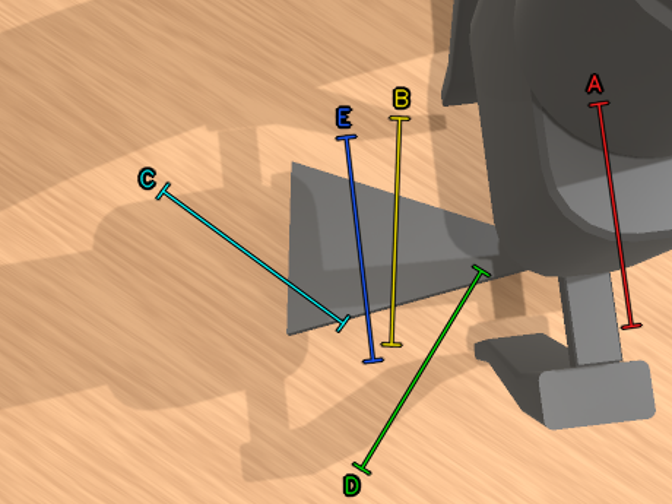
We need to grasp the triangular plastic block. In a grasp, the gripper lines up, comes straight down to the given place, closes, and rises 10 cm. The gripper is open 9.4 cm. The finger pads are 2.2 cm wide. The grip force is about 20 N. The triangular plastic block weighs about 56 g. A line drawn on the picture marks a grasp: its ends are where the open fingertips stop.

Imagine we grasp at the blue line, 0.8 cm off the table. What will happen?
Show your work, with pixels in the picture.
Open fingertips: (346, 137) and (373, 360)
Way in: clear.
The fingers overlap it by 0.7 cm from their tips.
Width at the pads: 5.9 cm
Once gripped, the pads press on it about 15° from head-on.
Weight: about 56 g
Center of mass: (385, 251), 1.1 cm horizontally from the middle of where it's gripped
The pads can hold that.
Answer: It's held firmly, and lifts cleanly.
